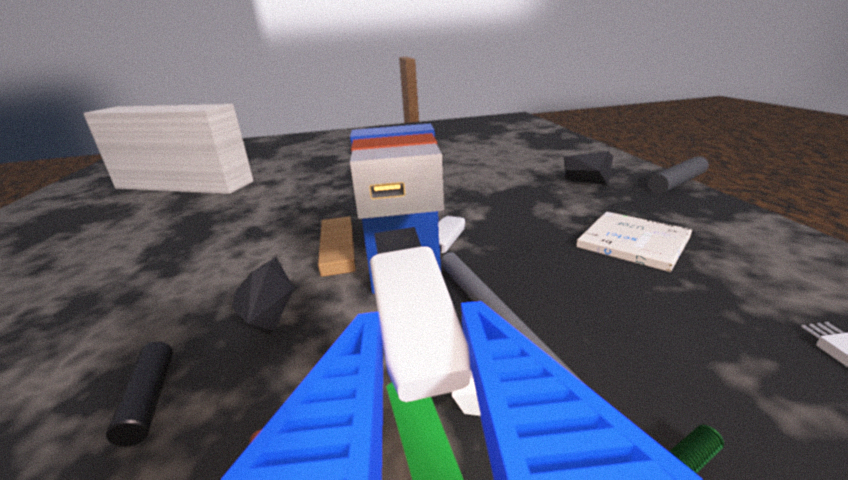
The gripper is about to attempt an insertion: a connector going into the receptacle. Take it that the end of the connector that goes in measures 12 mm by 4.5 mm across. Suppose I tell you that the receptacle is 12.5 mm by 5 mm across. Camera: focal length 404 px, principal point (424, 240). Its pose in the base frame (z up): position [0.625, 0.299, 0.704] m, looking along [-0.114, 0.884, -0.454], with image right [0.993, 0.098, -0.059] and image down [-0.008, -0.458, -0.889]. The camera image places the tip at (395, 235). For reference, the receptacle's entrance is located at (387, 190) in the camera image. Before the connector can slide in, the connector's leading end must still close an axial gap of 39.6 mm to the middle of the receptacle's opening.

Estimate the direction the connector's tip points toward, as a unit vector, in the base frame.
[-0.29, 0.94, 0.15]
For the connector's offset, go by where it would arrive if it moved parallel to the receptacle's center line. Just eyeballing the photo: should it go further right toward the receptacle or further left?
It should go further left.
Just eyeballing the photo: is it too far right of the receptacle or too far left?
It's too far right.
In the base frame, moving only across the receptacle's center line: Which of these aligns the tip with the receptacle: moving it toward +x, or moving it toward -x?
-x
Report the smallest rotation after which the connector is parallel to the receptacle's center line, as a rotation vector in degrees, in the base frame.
[-9, -2, -5]
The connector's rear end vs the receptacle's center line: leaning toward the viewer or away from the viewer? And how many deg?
Away, 9°
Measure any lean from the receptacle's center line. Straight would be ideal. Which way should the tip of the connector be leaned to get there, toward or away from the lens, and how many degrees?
Away from the lens, 9°
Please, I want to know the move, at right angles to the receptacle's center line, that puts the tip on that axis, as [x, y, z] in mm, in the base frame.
[-1.3, -0.3, 0.0]
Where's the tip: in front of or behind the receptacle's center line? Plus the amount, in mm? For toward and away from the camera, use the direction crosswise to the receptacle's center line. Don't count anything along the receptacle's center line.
In front, 0.1 mm
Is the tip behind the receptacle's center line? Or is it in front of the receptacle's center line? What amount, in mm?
In front, 0.1 mm
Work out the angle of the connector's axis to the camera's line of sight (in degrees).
35°
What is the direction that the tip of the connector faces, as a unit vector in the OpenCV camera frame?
[-0.21, -0.57, 0.80]
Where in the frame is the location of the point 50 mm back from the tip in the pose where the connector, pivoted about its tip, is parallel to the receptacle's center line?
(406, 355)
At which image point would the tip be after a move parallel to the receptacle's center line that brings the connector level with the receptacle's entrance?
(391, 190)
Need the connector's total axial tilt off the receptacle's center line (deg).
10°
